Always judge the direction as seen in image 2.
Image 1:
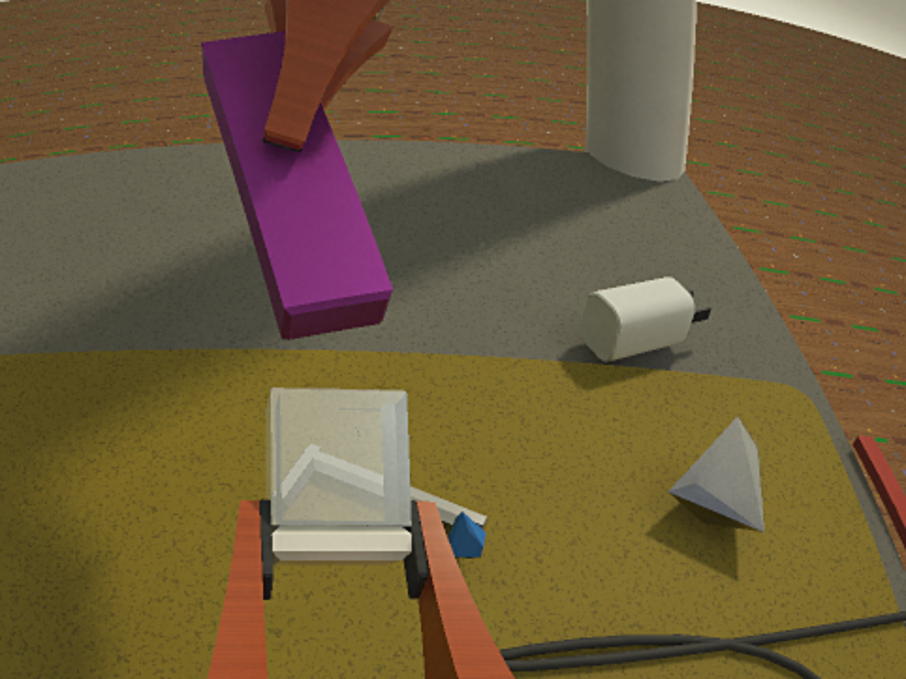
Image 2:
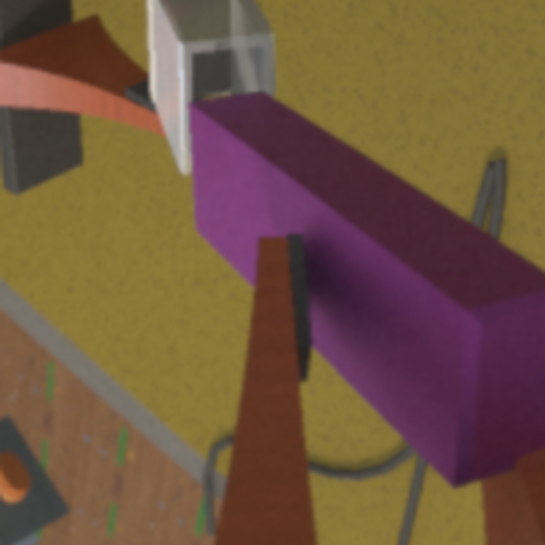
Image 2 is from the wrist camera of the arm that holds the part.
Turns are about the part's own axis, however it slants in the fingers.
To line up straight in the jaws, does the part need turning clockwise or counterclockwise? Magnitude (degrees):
clockwise, 2.0°
